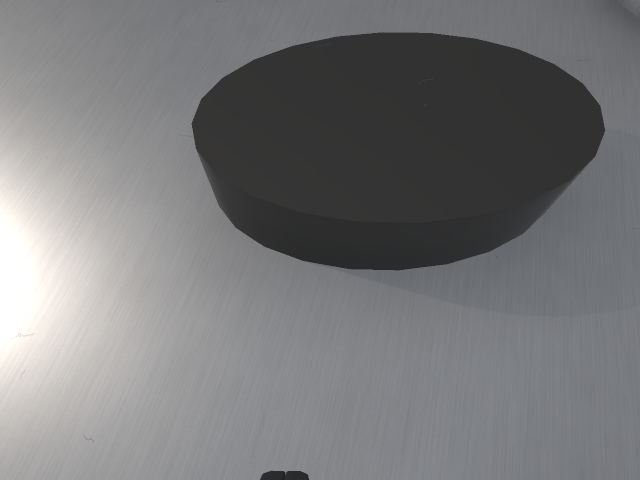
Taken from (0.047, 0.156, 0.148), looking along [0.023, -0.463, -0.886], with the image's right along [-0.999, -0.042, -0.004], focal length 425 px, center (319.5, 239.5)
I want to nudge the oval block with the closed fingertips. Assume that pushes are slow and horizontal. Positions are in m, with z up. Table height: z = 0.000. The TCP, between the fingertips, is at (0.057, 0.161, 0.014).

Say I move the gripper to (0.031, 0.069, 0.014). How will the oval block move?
It slides along with almost no turn.
